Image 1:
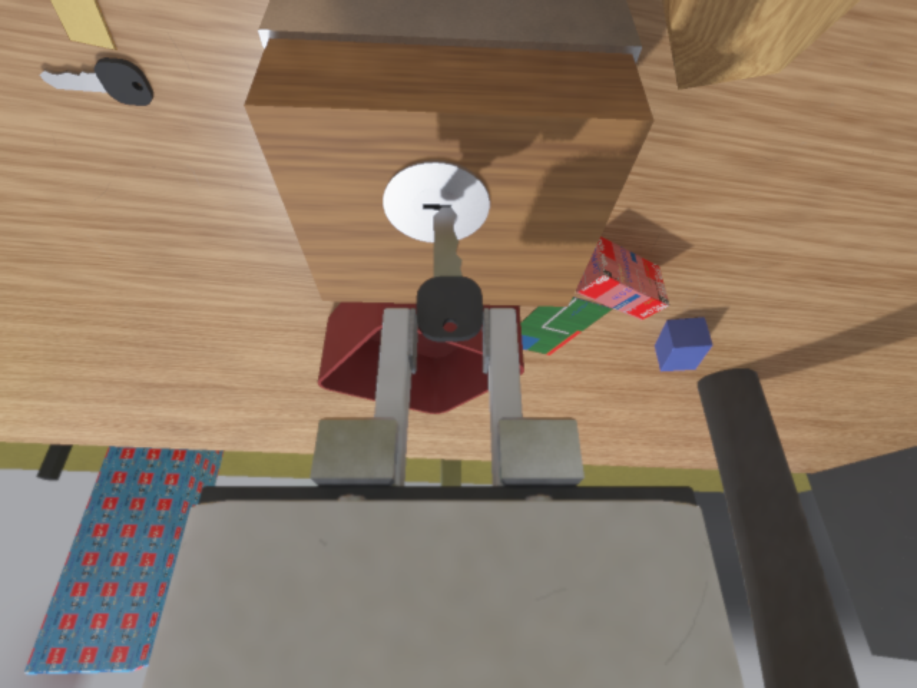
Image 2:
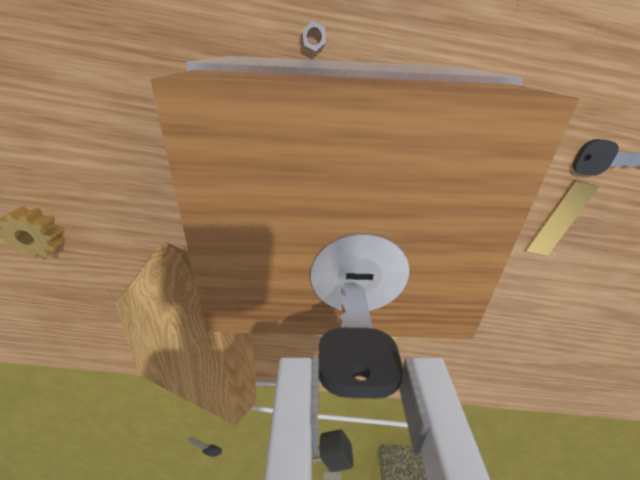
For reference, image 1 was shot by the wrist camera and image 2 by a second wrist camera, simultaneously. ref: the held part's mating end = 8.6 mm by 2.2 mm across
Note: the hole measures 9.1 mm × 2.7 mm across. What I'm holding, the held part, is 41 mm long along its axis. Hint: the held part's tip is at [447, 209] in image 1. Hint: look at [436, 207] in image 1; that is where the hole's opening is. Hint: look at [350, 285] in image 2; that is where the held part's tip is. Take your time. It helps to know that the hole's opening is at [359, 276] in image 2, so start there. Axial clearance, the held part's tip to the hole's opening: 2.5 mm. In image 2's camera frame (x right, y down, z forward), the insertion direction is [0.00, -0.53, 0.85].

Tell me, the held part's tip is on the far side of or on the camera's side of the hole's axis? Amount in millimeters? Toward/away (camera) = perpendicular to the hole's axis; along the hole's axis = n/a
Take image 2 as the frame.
Far side, 1.0 mm
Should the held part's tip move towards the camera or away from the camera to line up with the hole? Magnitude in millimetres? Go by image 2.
Towards, 1.0 mm
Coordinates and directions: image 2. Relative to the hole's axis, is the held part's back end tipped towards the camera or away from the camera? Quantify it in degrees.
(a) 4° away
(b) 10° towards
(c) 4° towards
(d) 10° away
b
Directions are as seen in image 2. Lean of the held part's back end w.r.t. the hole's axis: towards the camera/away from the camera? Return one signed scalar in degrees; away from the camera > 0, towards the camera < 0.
-10
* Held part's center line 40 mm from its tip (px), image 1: [450, 334]
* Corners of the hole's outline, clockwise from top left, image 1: [421, 203], [451, 204], [451, 210], [422, 209]
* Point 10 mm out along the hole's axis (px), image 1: [436, 231]
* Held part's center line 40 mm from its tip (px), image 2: [361, 386]
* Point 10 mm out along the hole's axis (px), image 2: [363, 297]
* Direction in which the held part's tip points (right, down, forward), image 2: [0.03, -0.38, 0.92]
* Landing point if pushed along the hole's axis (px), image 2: [349, 280]
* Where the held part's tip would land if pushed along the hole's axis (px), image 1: [447, 203]
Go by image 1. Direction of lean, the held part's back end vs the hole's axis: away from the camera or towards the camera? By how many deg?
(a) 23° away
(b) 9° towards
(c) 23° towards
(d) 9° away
d
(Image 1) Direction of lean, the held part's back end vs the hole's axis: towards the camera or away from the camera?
Away
